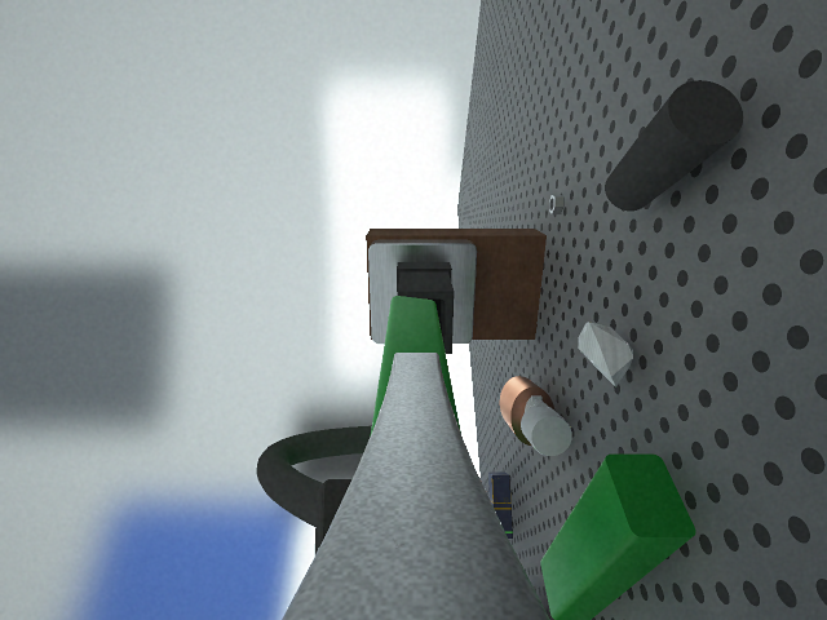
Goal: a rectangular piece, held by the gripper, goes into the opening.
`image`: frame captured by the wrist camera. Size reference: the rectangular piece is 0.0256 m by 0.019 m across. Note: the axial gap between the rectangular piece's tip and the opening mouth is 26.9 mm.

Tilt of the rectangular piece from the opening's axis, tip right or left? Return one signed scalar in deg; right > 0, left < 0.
0
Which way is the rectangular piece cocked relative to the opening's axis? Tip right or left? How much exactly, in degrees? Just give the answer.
0°
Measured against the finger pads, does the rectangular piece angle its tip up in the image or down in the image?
Up
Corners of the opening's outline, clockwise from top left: [406, 299], [445, 299], [444, 347], [406, 347]
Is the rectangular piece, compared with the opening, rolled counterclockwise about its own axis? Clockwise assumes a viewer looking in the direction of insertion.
No
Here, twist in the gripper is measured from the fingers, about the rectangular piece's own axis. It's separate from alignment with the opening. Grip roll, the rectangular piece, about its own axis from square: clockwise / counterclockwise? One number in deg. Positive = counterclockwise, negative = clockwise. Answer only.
-7
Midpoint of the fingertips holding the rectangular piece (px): [416, 426]
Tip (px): [410, 326]
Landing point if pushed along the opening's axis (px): [410, 305]
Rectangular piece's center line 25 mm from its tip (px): [410, 349]
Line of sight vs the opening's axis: 22°
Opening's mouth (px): [425, 323]
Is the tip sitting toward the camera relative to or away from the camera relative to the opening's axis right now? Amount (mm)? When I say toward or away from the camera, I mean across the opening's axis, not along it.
Toward, 10.1 mm
